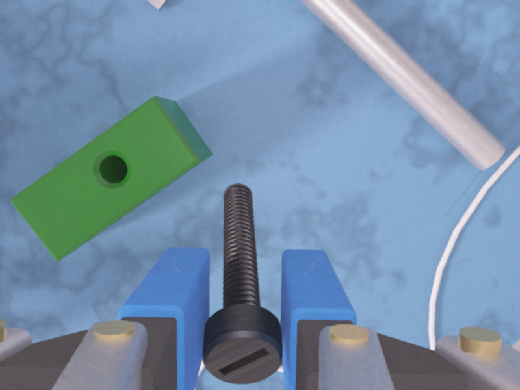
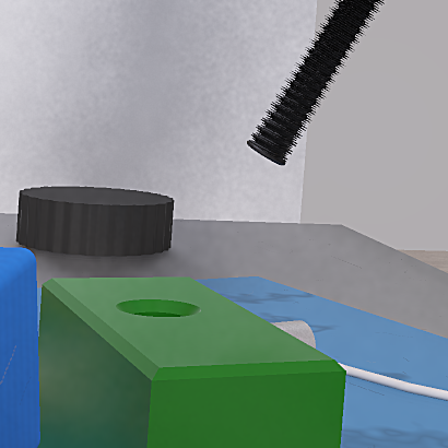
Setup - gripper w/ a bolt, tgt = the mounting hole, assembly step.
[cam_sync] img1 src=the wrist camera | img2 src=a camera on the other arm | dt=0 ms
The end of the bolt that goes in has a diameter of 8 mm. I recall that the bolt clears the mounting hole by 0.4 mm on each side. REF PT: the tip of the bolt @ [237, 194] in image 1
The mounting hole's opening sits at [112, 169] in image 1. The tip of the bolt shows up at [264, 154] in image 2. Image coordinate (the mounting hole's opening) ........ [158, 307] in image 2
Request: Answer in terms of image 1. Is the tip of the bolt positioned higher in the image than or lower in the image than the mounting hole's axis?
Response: Lower
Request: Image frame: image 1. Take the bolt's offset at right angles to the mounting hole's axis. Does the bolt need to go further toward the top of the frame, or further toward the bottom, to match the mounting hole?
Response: Further toward the top
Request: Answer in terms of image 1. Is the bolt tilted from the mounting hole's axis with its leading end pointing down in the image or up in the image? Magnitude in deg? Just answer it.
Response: Up, 27°
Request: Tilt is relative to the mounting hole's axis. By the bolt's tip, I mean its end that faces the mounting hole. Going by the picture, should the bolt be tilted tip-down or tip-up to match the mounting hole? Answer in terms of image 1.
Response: tip-down
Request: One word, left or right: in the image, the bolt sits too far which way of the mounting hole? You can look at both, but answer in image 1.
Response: right
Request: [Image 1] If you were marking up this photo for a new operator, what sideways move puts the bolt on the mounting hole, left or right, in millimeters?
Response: Left, 39.8 mm
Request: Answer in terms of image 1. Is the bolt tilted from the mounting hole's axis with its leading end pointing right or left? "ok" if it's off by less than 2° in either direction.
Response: Left
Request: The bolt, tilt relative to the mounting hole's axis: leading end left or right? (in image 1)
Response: Left
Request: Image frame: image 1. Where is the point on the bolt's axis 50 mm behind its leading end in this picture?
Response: [242, 340]
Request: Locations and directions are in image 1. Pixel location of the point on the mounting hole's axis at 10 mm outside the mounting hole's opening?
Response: [102, 172]
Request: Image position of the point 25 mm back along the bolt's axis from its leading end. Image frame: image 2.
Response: [341, 31]
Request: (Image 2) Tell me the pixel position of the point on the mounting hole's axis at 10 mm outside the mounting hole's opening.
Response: [163, 237]
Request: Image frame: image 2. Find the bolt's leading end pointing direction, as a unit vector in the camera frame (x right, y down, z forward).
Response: [-0.53, 0.85, 0.04]
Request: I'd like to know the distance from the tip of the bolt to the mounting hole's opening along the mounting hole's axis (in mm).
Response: 19.8 mm
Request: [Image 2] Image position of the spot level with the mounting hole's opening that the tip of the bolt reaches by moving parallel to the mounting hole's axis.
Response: [256, 268]
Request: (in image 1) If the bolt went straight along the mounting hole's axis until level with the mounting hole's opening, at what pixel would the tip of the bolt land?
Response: [241, 186]
